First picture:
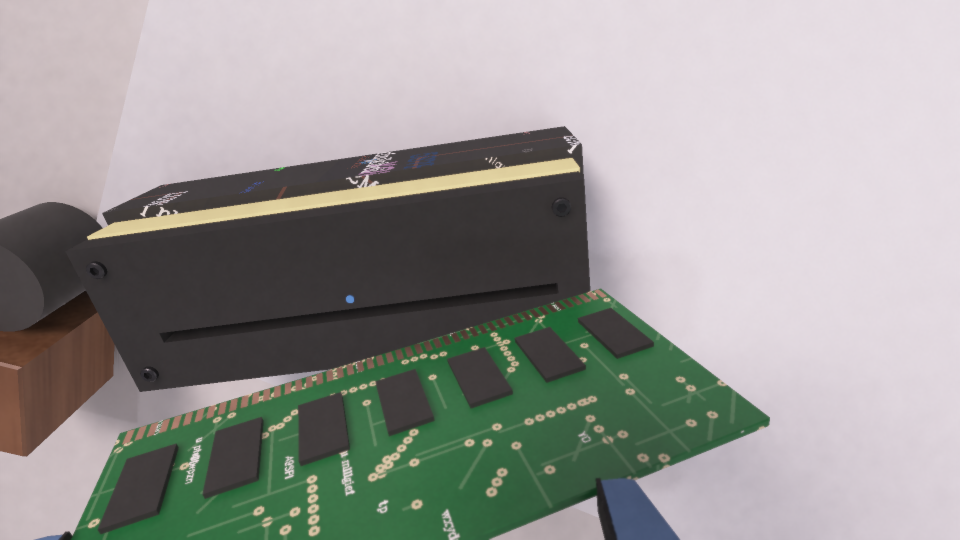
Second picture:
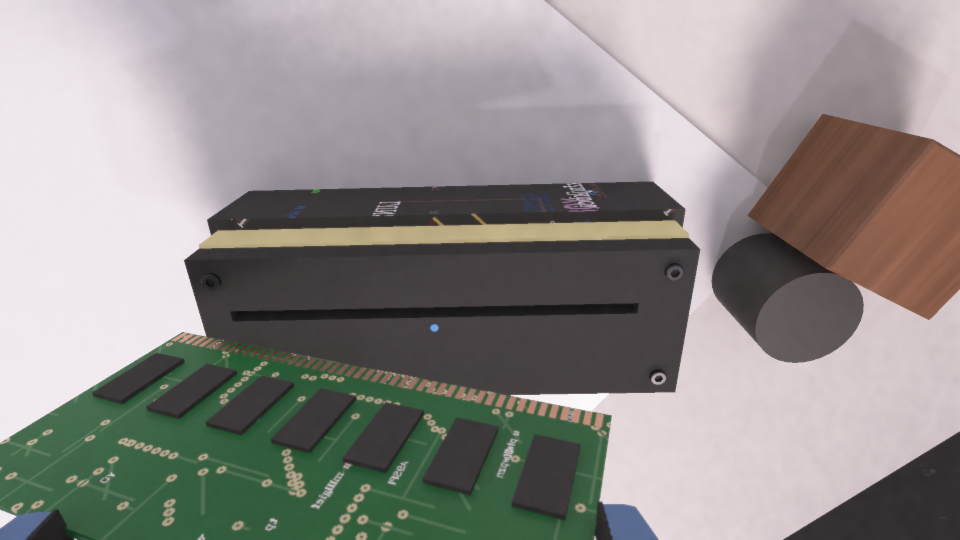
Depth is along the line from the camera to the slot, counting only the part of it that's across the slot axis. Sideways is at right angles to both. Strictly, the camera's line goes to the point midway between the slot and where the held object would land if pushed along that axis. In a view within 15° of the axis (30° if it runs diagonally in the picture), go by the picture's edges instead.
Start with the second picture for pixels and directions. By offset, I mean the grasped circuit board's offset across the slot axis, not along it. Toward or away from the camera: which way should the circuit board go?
Toward the camera
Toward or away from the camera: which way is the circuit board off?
Away from the camera
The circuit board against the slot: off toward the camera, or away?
away
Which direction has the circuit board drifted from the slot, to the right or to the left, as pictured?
It has drifted to the left.
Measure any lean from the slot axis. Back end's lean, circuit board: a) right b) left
b
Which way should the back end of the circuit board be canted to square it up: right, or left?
It should be canted right.
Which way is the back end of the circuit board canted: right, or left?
It's canted left.
